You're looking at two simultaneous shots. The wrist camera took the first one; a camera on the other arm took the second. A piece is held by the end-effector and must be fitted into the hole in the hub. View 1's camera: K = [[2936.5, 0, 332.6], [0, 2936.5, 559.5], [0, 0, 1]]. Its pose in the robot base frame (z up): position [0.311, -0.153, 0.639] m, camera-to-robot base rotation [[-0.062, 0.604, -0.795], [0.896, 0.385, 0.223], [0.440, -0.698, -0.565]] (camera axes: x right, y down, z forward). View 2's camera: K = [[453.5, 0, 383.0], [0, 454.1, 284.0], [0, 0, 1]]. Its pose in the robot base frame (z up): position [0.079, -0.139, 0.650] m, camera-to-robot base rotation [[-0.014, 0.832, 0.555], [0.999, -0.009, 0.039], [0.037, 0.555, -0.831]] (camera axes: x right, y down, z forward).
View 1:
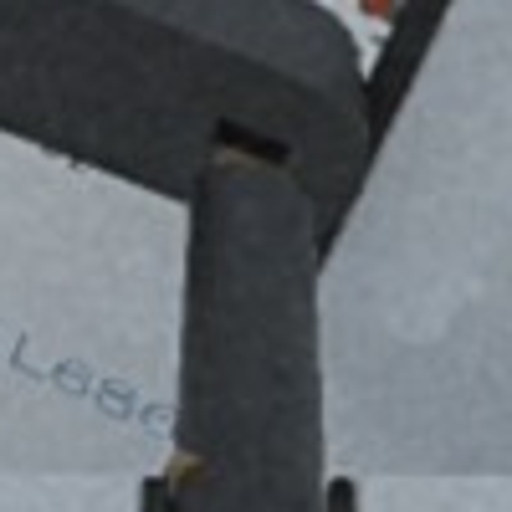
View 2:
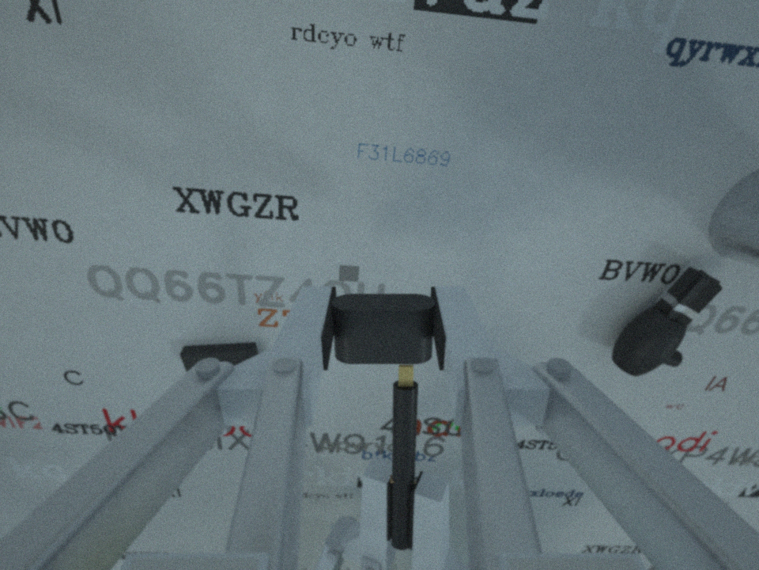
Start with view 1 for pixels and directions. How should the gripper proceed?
It's lined up and straight, so slide it straight in.

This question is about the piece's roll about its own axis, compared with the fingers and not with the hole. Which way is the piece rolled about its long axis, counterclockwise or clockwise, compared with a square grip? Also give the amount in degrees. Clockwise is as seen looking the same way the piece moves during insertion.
23.0° clockwise
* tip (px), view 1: (252, 168)
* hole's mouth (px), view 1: (250, 144)
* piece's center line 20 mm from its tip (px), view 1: (250, 310)
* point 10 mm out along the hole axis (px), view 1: (249, 208)
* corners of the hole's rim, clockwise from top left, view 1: (220, 117), (290, 147), (280, 170), (209, 141)
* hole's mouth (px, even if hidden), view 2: (405, 354)
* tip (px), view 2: (406, 365)
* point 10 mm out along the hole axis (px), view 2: (405, 385)
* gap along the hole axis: 3.5 mm
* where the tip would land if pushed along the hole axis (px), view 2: (406, 354)
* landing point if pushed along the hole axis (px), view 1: (252, 146)

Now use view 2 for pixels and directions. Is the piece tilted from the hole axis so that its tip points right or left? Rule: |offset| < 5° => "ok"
ok
